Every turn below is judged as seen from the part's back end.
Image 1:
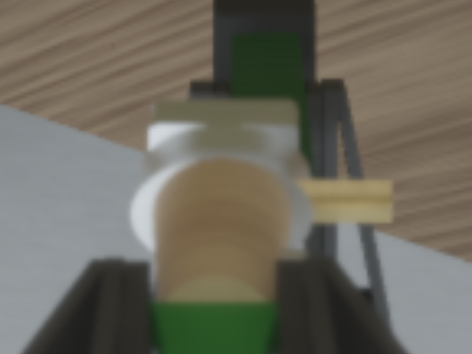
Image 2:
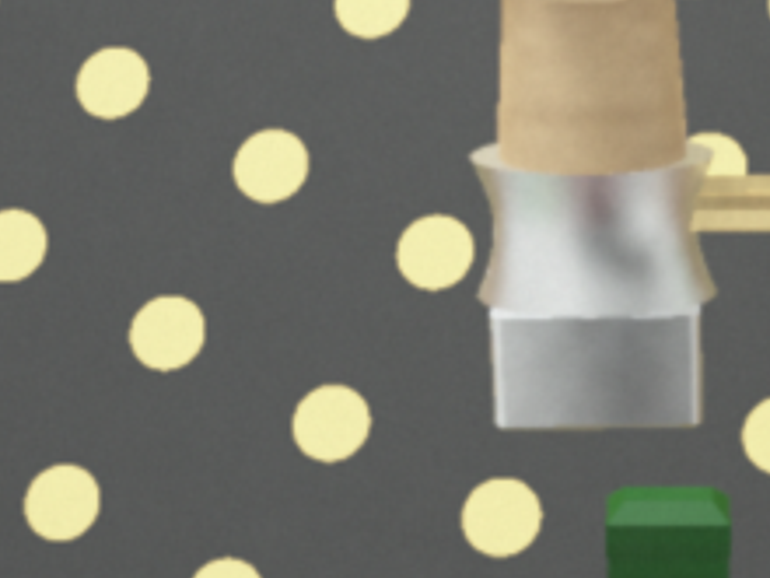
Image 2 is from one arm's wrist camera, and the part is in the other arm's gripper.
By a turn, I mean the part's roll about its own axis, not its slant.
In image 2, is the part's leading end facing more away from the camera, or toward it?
Away

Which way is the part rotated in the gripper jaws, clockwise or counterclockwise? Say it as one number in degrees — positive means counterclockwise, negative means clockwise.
0
